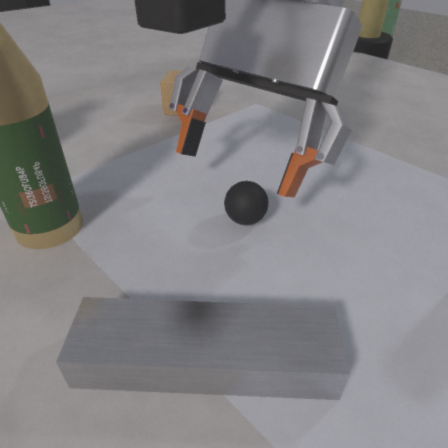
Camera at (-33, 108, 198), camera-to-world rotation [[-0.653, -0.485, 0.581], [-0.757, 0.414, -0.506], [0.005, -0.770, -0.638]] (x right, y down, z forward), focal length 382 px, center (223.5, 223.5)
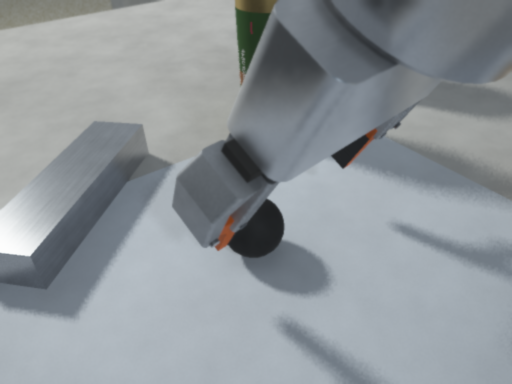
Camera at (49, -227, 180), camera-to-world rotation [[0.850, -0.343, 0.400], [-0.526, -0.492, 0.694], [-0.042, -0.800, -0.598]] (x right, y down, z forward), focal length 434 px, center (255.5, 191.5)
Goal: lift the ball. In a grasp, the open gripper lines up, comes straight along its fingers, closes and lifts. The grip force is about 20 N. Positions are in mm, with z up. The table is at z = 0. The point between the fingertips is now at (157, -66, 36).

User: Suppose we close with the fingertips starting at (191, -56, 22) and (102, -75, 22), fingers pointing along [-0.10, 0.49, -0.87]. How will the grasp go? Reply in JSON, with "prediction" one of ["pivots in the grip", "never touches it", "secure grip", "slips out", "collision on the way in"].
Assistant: {"prediction": "secure grip"}
